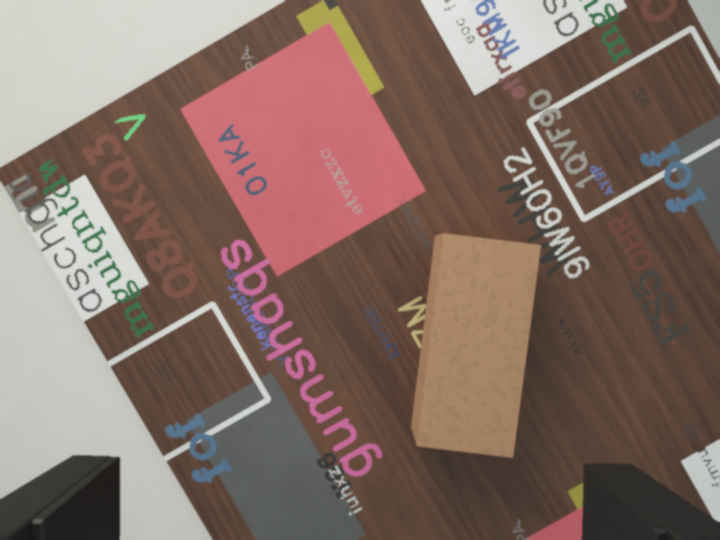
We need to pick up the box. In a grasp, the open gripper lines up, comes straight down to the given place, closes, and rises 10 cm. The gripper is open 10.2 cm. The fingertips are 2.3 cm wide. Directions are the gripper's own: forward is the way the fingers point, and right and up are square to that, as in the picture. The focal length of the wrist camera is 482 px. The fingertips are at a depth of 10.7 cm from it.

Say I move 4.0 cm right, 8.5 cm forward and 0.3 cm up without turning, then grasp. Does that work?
Yes

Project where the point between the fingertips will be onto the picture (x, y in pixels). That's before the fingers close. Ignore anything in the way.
[455, 392]

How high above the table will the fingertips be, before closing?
0.9 cm

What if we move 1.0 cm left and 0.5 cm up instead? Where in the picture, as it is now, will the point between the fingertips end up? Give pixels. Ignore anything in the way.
[307, 485]

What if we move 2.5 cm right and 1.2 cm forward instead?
[455, 486]

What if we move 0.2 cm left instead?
[340, 510]
